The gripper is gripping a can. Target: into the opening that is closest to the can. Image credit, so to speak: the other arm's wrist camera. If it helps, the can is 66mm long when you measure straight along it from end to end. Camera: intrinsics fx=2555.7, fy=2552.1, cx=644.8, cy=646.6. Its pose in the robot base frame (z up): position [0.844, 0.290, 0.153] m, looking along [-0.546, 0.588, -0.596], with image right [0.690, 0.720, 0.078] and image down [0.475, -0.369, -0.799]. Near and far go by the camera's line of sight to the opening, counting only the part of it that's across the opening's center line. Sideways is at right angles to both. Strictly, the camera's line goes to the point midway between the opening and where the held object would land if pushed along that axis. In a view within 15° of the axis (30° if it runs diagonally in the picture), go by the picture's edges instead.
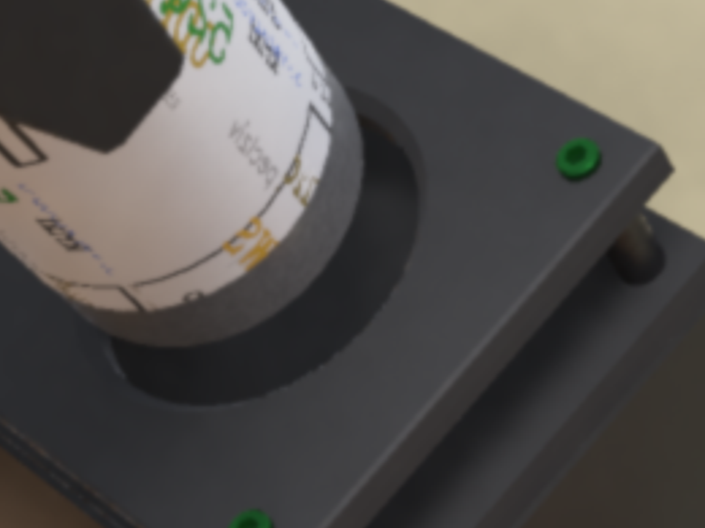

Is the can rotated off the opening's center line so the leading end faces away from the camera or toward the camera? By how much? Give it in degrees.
away, 12°
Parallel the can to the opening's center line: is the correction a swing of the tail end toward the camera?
no
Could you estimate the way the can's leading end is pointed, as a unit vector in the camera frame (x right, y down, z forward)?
[0.25, 0.30, 0.92]
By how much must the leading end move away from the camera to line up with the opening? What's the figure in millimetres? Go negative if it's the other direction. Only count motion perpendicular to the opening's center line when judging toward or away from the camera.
3
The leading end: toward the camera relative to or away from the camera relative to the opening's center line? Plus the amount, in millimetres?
toward, 3 mm
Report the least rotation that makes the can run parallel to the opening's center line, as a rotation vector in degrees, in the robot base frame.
[-4, -9, -6]
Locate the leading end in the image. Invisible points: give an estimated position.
[207, 196]
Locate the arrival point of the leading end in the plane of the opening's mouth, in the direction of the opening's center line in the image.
[260, 260]
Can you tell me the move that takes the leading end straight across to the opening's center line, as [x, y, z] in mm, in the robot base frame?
[-3.1, 0.7, 0.5]
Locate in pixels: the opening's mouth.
[246, 242]
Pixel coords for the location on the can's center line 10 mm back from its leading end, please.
[162, 145]
